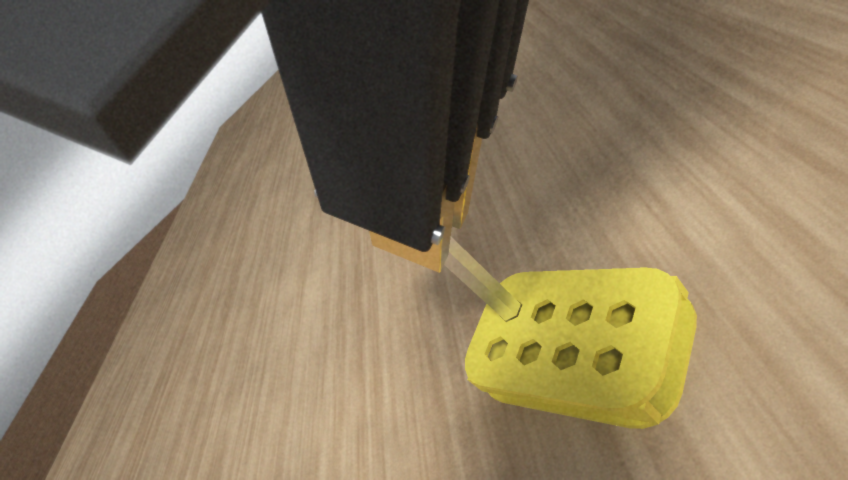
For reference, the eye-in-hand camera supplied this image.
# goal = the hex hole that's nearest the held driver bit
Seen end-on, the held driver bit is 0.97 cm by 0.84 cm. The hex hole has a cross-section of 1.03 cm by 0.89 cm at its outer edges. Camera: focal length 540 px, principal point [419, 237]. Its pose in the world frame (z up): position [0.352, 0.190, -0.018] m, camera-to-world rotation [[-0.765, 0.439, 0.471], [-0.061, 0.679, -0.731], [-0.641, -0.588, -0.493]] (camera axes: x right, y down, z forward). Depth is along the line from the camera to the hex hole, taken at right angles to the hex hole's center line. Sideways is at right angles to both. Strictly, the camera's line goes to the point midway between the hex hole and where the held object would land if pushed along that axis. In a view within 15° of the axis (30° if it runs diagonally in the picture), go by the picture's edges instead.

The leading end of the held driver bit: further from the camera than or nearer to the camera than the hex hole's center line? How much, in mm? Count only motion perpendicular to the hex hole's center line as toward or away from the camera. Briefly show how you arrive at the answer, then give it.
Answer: Tip at [510, 310], hex hole at [510, 310]
Gap along the axis ≈ 0.2 mm
Pushed straight in, it lands at [510, 310]
Its miss has a component of 0.0 px further from the camera
Scale that way ≈ 1.83 px/mm
Offset = 0.0 / 1.83 = 0.0 mm
=> 0.0 mm
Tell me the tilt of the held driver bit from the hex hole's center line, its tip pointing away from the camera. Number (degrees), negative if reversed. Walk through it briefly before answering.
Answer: If it were straight, the held driver bit would be seen about 48° from end-on
It's seen about 48° from end-on
Its tail end leans 48 - 48 = 0°
=> 0
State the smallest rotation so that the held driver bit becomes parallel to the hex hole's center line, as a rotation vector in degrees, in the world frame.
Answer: [0, 0, 0]
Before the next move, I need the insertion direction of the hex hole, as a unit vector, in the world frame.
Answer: [0.00, 0.00, -1.00]
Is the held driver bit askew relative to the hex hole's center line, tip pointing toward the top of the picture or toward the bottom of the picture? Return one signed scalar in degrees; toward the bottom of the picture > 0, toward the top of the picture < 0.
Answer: 0
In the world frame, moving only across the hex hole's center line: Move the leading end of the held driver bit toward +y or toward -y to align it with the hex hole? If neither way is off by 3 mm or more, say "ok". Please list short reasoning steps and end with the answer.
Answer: Move toward the bottom of the picture ≈ 0.0 mm, along [0.85, 0.53, 0.00]
Move further from the camera ≈ 0.0 mm, along [0.53, -0.85, 0.00]
y: 0.0 × 0.53 + 0.0 × -0.85 = 0.0 mm
=> ok
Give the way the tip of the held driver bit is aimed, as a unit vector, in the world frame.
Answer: [0.00, 0.00, -1.00]
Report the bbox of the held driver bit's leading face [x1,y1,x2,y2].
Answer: [501, 301, 519, 319]
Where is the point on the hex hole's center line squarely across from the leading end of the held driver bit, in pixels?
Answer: [510, 310]
